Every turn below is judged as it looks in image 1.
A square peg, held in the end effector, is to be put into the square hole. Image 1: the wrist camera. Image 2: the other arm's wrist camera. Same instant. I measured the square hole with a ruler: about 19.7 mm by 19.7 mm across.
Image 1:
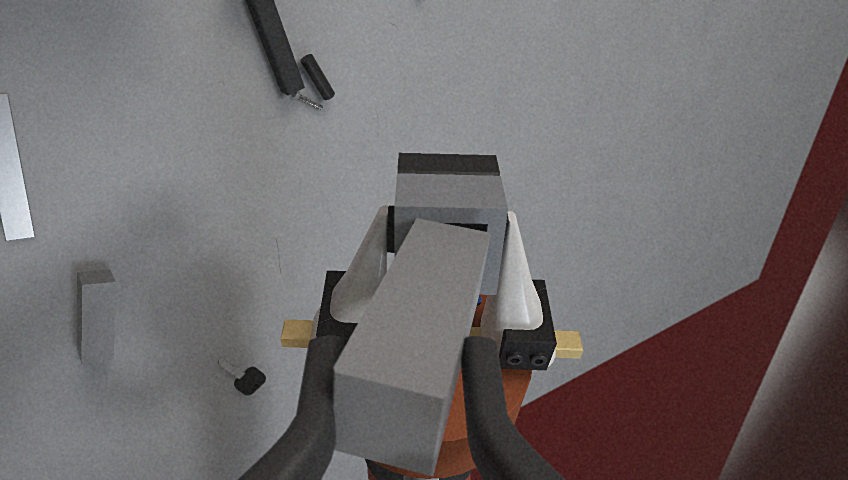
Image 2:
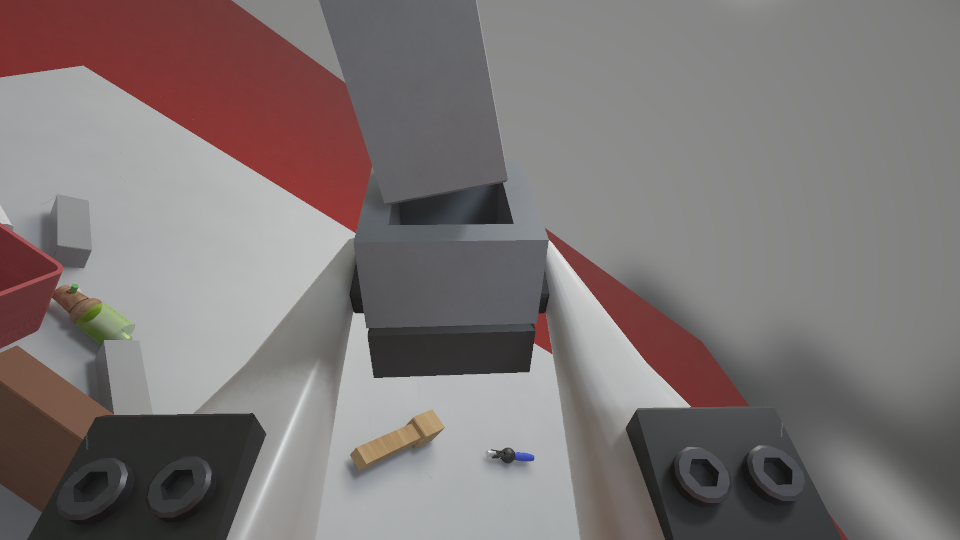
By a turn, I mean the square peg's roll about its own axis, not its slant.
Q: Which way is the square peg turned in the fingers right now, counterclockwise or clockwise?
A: clockwise
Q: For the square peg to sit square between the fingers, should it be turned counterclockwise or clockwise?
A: counterclockwise
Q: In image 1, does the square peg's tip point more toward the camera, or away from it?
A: away
